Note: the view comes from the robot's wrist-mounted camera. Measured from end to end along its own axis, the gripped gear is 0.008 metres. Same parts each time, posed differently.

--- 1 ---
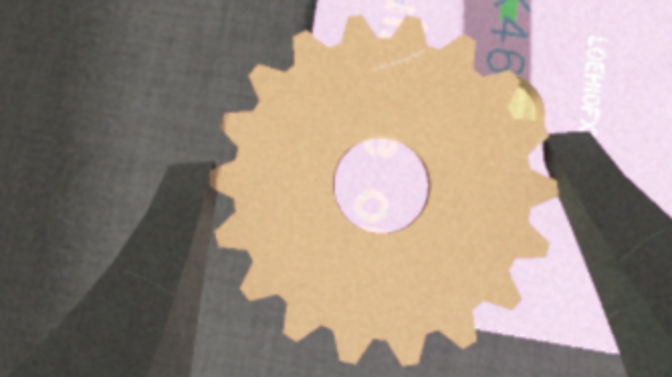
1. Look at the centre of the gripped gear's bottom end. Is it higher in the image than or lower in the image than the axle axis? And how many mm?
Lower, 12 mm
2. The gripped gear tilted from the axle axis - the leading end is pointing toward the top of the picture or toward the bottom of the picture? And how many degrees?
0°
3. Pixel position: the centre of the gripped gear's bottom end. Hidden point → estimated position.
(380, 185)
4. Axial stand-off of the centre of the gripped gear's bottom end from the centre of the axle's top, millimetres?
Unclear from nearly end-on: about 8 to 26 mm. A side view would settle it.

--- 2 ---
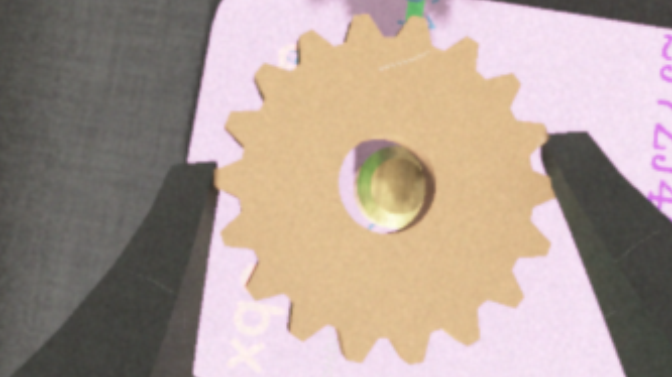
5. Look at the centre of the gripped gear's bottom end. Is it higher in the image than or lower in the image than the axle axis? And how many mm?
0 mm
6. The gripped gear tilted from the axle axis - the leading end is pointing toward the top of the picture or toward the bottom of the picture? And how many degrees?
0°
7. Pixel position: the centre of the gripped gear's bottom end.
(379, 185)
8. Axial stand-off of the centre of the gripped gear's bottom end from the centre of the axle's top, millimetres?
Unclear from nearly end-on: about 0 to 18 mm. A side view would settle it.

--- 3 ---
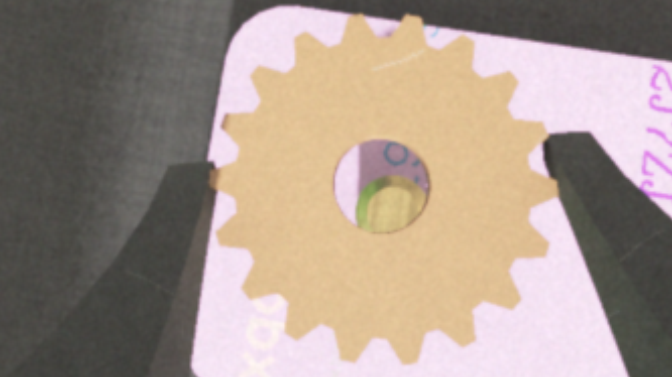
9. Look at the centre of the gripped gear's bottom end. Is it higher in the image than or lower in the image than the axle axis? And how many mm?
Higher, 4 mm
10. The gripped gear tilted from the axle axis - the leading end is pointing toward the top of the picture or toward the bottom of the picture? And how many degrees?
0°
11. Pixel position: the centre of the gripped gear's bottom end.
(380, 185)
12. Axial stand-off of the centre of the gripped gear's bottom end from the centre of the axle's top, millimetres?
Unclear from nearly end-on: about 13 to 31 mm. A side view would settle it.

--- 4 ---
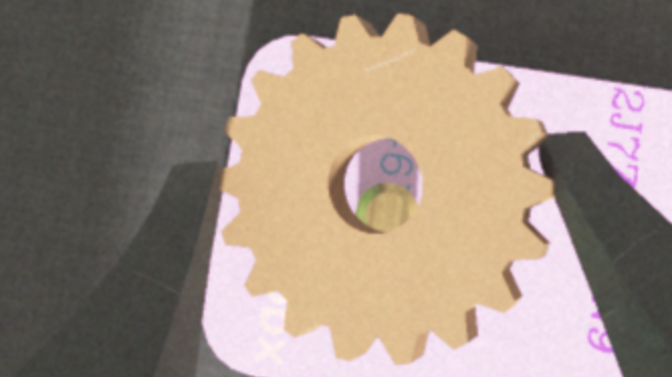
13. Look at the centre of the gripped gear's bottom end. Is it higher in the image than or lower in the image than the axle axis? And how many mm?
Higher, 4 mm
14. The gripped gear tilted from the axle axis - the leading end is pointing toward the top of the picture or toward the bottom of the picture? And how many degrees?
Up, 1°
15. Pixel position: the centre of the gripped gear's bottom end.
(389, 184)
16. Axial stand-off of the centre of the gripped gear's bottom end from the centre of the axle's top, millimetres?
Unclear from nearly end-on: about 40 to 62 mm. A side view would settle it.

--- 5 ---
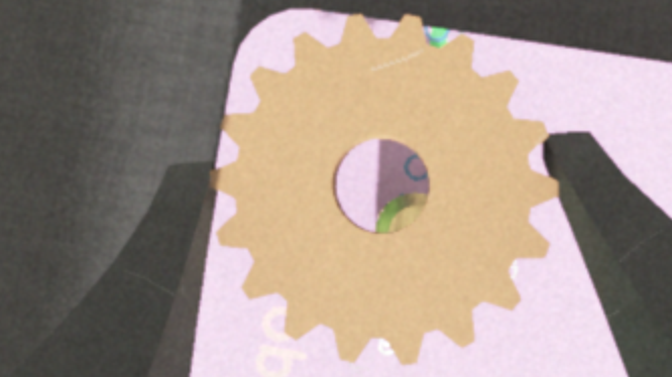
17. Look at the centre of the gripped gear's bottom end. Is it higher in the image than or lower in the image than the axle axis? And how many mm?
Higher, 7 mm
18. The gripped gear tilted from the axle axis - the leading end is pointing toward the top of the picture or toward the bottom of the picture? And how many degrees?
0°
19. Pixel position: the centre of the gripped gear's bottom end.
(382, 185)
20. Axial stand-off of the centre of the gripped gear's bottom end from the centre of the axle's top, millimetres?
Unclear from nearly end-on: about 0 to 18 mm. A side view would settle it.
